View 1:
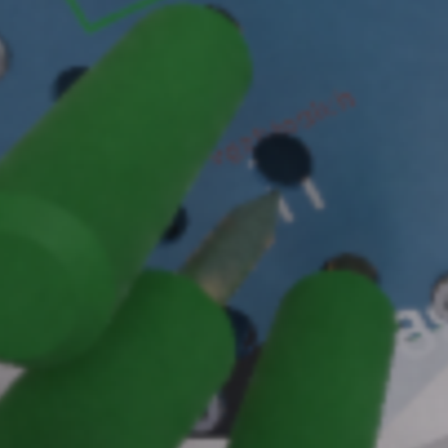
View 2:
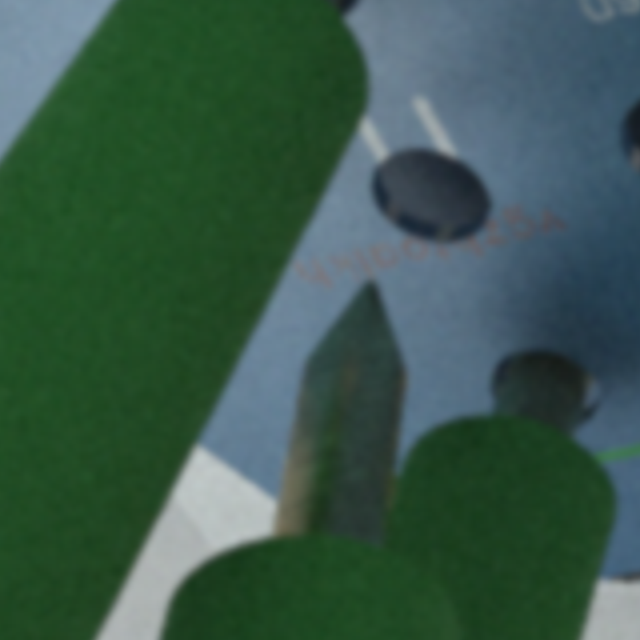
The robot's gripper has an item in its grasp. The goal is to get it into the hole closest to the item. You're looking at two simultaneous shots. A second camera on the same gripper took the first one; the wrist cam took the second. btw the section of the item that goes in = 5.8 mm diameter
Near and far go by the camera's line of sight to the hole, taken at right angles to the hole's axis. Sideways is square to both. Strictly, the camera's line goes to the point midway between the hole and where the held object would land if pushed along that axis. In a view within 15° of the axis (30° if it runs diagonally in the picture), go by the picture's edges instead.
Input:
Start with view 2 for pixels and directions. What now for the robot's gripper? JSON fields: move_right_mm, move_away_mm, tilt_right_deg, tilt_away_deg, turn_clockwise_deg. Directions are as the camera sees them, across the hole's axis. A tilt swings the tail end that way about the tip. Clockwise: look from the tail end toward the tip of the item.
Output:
{"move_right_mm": 1.1, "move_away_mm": -0.7, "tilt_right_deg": -9, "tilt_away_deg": 6, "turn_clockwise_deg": 0}
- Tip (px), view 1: [277, 192]
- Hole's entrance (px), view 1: [281, 162]
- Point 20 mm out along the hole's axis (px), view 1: [245, 239]
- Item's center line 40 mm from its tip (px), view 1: [105, 407]
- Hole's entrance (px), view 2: [431, 196]
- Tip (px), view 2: [370, 285]
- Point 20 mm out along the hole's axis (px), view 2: [339, 402]
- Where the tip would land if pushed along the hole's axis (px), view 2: [411, 197]
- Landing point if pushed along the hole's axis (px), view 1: [292, 160]
